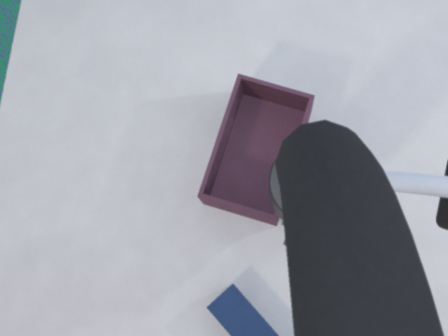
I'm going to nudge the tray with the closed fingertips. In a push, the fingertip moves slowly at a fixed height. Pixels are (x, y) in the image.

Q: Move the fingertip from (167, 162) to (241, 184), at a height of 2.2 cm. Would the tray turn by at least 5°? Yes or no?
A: Yes
